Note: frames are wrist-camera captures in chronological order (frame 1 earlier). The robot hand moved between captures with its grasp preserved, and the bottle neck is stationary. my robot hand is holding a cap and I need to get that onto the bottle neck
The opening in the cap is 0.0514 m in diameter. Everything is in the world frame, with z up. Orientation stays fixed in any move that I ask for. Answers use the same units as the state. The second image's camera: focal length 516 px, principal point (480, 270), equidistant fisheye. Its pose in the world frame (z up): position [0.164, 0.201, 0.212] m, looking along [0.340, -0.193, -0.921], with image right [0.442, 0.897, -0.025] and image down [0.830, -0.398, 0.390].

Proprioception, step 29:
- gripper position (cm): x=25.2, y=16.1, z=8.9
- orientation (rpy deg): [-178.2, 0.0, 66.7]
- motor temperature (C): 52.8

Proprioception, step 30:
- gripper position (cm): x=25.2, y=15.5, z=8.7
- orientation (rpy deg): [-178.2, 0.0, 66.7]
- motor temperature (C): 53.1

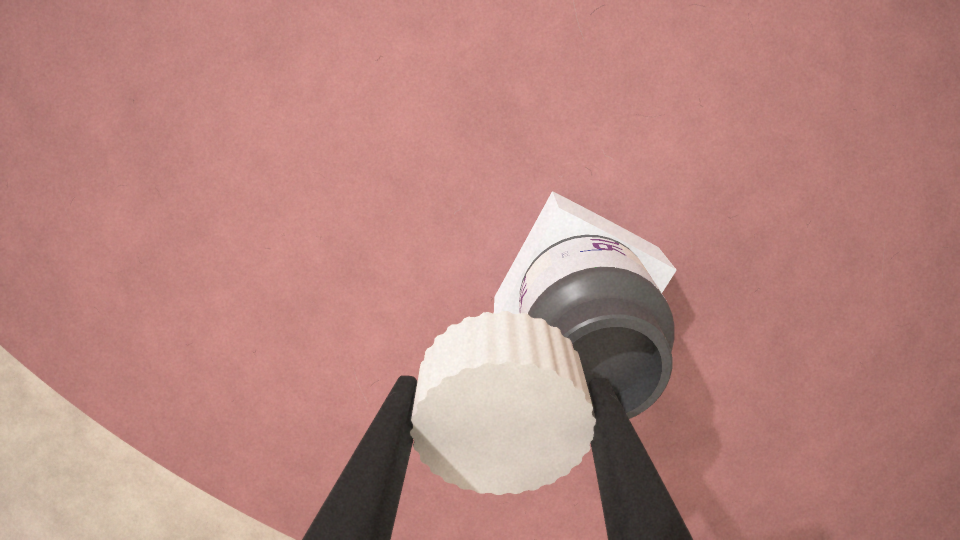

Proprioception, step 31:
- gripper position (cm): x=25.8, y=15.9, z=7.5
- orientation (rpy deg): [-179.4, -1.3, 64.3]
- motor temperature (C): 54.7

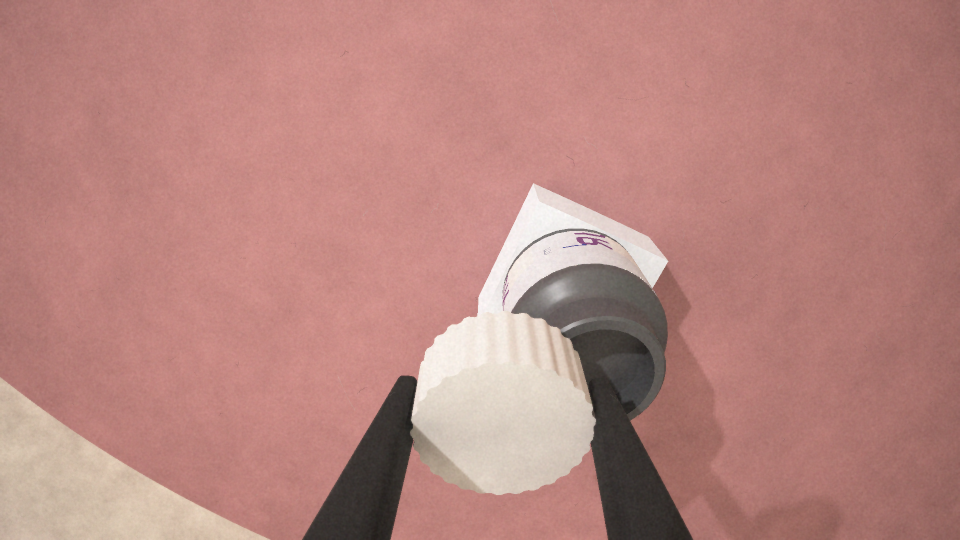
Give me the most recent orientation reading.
[-179.4, -1.3, 64.3]
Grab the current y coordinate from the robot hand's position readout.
15.9 cm
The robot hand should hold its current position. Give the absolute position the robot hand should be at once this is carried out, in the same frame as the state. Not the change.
x=25.8, y=15.9, z=7.5
